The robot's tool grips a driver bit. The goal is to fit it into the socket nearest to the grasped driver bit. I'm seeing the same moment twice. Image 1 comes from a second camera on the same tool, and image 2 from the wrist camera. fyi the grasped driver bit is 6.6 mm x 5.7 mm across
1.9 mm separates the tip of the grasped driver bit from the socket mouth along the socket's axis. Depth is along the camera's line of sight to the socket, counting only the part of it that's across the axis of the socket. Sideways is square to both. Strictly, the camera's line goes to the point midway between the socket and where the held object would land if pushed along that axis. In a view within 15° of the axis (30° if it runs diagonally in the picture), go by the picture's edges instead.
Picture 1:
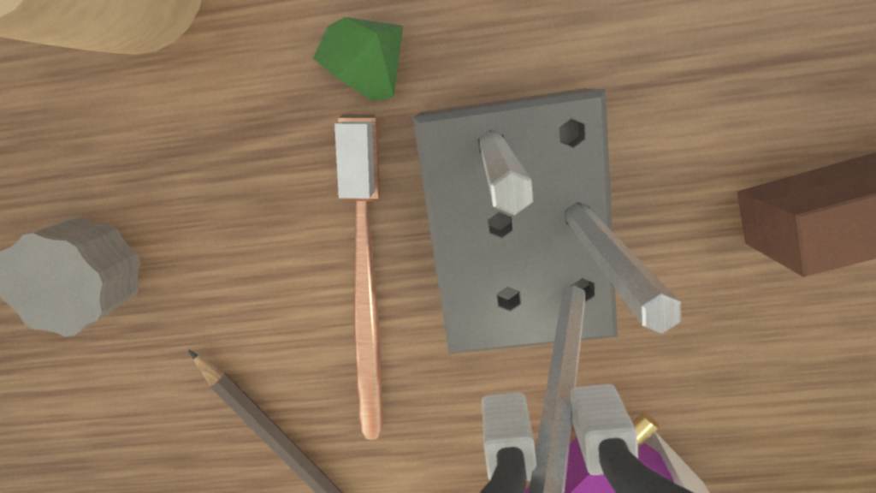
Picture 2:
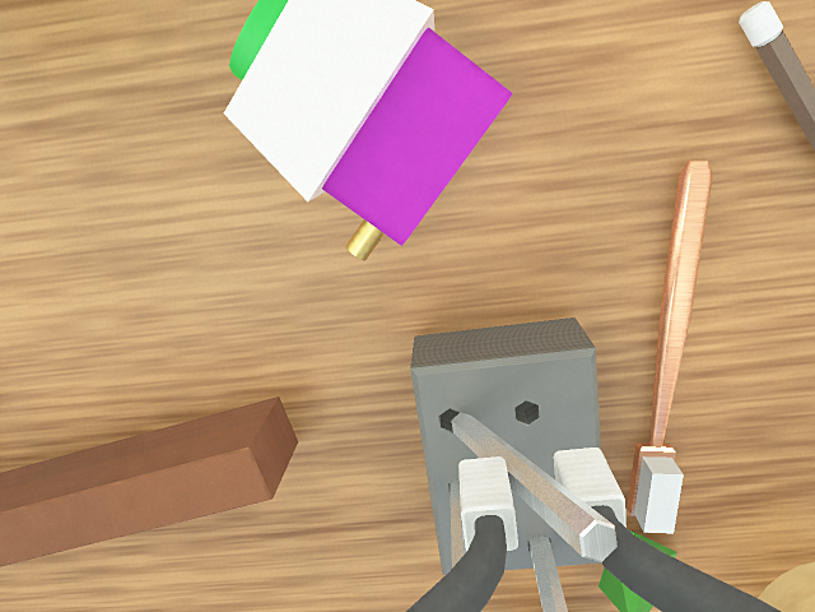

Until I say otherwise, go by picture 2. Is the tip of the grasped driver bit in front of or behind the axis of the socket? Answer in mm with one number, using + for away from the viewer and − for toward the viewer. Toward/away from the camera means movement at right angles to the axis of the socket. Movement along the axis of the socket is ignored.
-0.1
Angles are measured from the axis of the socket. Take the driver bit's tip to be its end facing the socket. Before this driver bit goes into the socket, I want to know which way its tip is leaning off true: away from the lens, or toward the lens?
Away from the lens
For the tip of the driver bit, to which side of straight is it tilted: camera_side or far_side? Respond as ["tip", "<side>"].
["tip", "far_side"]
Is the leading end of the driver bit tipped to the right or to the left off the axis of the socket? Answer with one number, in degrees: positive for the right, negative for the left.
-15
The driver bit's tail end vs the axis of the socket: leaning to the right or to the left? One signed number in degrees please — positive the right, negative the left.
+15
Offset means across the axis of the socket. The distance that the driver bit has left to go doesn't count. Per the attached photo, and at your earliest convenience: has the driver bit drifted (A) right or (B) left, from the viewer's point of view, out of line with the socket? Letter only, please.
A
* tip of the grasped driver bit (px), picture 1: (574, 294)
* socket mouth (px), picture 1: (583, 290)
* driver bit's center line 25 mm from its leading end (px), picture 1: (565, 357)
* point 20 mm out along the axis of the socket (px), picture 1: (601, 322)
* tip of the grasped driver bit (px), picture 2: (462, 423)
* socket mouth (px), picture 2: (451, 421)
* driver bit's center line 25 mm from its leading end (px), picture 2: (493, 451)
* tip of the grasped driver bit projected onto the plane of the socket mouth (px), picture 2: (461, 420)
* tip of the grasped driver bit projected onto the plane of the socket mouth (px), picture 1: (572, 291)
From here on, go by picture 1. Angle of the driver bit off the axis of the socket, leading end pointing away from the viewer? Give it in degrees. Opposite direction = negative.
-6
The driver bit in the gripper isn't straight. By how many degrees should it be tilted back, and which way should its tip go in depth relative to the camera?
6°, tip away from the camera
